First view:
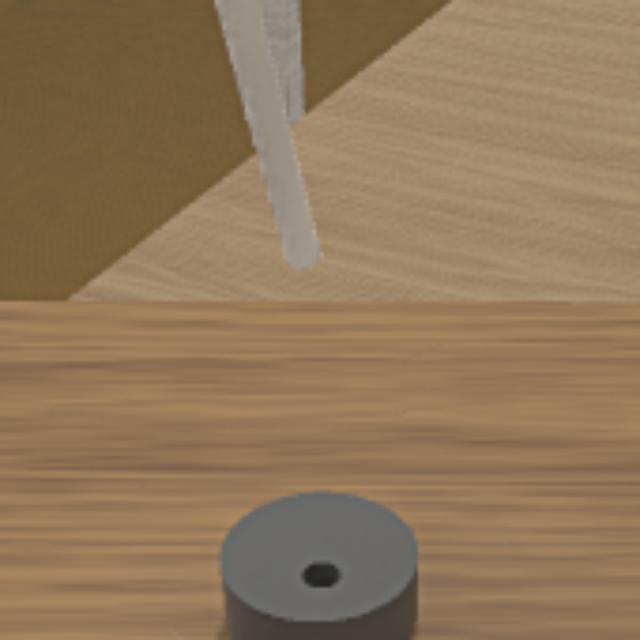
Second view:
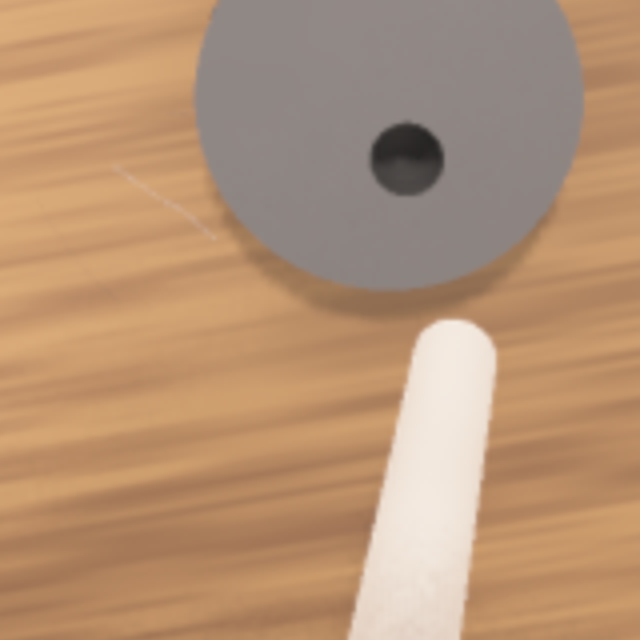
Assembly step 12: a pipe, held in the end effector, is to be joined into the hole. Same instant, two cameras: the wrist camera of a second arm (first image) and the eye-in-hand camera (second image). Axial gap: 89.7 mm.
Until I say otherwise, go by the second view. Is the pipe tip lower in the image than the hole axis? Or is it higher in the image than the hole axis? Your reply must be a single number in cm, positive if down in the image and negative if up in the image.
+0.07

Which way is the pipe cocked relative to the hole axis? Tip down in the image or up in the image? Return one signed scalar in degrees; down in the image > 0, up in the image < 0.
-8

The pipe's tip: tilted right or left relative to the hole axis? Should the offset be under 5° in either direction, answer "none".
right

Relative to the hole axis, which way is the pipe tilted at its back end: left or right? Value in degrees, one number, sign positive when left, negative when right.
+9

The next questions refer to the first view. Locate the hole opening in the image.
[321, 575]

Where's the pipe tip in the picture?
[303, 258]

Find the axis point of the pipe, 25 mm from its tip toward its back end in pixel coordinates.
[275, 151]

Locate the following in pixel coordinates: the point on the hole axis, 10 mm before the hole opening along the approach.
[320, 545]

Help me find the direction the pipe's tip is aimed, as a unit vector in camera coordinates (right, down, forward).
[0.18, 0.65, 0.74]

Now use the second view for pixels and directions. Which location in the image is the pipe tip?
[455, 358]

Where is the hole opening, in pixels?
[406, 159]

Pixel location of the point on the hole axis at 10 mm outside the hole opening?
[411, 174]

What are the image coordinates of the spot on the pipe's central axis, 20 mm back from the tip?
[436, 460]

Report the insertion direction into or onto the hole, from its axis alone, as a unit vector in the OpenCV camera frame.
[0.04, -0.04, 1.00]

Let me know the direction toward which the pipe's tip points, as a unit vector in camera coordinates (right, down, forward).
[0.19, -0.17, 0.97]

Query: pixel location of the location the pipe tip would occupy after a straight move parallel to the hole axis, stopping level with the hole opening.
[403, 164]

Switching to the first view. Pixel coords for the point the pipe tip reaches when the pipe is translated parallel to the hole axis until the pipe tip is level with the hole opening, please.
[318, 576]

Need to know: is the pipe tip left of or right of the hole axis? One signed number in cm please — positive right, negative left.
-0.07

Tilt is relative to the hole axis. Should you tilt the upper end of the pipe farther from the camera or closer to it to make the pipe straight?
farther
